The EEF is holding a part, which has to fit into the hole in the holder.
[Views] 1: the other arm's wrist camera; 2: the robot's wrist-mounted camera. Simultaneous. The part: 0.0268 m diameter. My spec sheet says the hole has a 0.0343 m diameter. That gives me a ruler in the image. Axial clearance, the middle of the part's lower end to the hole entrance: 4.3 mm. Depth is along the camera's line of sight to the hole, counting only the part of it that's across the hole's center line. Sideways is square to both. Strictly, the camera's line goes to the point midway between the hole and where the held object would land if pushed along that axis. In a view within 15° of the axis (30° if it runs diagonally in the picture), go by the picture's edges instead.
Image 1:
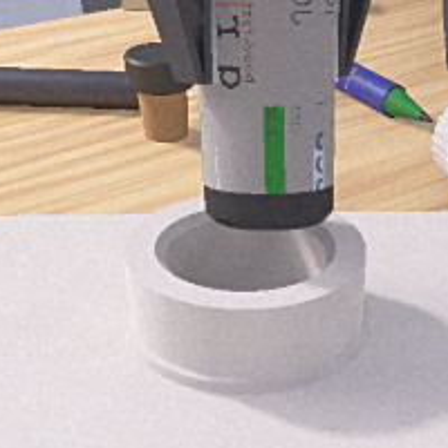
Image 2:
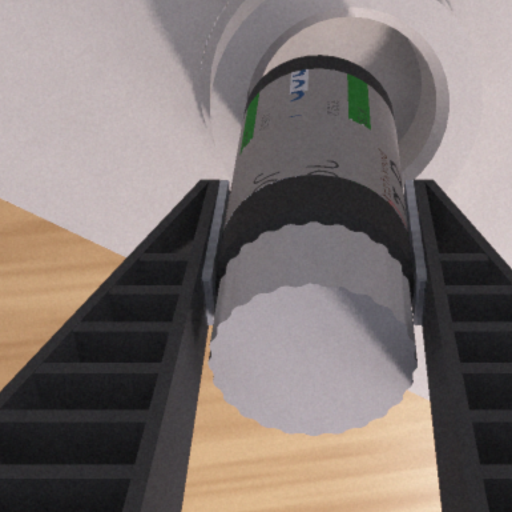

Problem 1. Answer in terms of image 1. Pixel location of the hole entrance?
(245, 245)
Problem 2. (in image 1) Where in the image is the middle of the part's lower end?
(269, 219)
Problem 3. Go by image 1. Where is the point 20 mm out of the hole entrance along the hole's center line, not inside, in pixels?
(242, 149)
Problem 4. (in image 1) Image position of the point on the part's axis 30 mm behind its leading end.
(265, 57)
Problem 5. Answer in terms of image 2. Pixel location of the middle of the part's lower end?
(319, 118)
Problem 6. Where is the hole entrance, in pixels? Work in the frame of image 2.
(349, 111)
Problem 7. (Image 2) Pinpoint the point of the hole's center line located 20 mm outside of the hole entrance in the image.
(366, 145)
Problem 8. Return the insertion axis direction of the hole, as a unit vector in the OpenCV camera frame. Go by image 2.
[-0.13, -0.38, 0.92]
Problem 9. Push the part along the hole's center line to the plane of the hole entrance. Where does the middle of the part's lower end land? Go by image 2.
(316, 111)
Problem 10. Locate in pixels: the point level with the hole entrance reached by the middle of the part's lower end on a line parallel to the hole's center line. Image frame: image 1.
(269, 238)
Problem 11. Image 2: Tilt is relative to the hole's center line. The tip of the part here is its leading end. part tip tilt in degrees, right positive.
11
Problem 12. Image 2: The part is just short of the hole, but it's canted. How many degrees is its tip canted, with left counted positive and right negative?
-11°
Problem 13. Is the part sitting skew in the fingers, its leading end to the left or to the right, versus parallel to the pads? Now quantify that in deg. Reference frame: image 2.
0 degrees
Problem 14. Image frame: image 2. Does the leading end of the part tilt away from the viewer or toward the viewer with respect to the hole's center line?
Toward
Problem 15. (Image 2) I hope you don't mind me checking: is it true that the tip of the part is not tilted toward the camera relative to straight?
No
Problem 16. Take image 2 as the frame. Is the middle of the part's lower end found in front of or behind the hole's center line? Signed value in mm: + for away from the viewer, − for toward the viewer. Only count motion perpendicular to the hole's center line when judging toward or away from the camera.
-2.6
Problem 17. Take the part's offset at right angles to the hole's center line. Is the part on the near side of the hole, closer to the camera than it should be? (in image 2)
Yes
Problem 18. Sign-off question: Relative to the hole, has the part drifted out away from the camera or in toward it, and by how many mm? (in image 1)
Out away from the camera, 3.2 mm
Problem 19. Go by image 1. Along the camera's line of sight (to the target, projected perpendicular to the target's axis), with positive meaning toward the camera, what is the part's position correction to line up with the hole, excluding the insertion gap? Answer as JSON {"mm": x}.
{"mm": 3.2}
